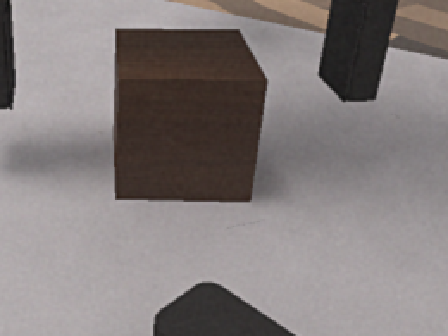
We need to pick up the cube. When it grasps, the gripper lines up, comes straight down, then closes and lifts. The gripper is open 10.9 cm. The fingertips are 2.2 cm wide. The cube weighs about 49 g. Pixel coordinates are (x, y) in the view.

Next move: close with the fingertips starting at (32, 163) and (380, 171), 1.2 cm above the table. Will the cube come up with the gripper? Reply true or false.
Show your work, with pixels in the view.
Way in: clear.
The fingers overlap it by 3.1 cm from their tips.
Width at the pads: 4.3 cm
Once gripped, the pads press on it head-on.
Weight: about 49 g
Center of mass: (179, 111), 1.9 cm horizontally from the middle of where it's gripped
The pads can hold that.
Answer: true
